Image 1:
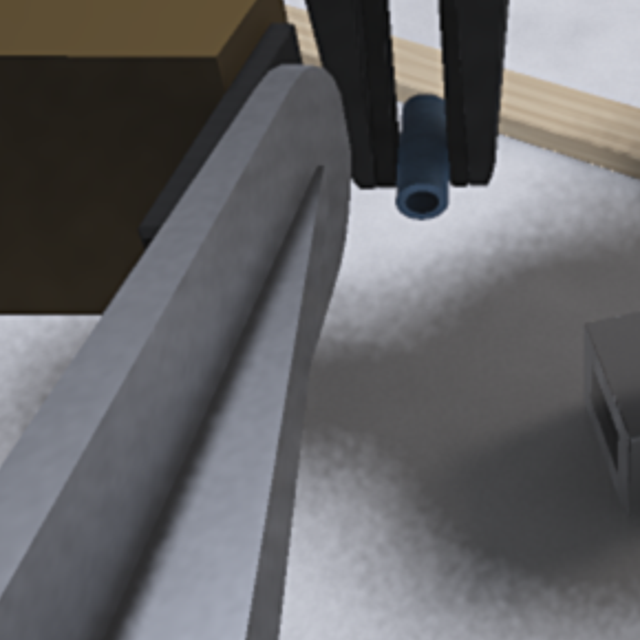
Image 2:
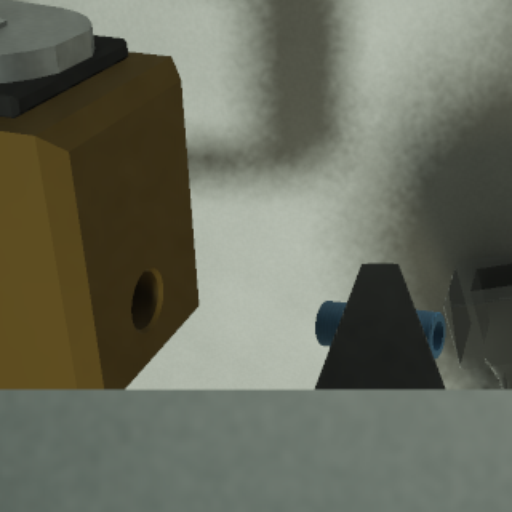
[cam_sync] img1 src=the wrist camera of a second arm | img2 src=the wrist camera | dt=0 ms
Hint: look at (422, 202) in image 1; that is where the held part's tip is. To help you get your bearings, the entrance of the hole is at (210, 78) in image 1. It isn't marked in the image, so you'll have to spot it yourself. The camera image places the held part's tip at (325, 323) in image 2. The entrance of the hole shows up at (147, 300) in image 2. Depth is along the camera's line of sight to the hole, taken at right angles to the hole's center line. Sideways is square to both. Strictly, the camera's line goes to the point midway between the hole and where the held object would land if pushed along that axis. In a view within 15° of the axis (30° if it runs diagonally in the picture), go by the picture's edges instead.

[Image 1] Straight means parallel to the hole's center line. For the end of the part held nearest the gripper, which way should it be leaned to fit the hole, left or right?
right
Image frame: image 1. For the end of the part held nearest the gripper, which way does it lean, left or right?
left
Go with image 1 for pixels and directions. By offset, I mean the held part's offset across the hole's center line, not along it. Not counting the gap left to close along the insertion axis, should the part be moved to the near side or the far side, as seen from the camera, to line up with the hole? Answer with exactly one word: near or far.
near
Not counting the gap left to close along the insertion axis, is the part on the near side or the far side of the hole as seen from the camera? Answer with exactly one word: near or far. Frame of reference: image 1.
far
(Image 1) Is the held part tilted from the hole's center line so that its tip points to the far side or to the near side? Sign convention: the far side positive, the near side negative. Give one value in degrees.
3
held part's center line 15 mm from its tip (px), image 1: (425, 116)
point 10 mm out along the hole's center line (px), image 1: (247, 25)
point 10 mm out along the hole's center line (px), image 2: (234, 315)
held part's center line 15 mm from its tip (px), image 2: (429, 335)
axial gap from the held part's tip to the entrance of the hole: 12.0 mm
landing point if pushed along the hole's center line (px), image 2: (242, 309)
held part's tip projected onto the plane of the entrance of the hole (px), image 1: (401, 276)
